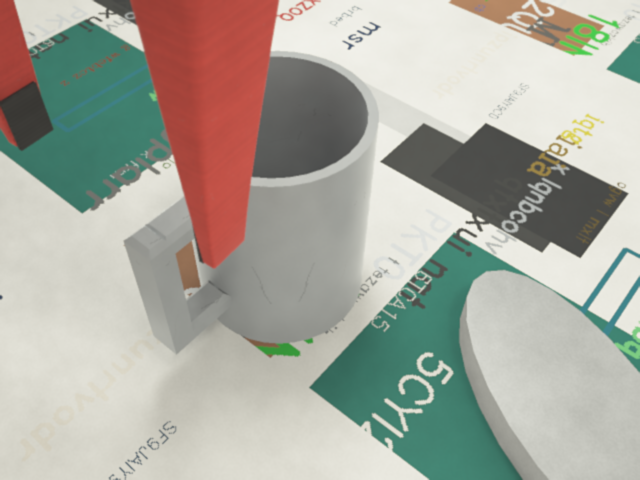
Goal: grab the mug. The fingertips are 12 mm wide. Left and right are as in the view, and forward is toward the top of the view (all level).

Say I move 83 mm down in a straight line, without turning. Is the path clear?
Yes
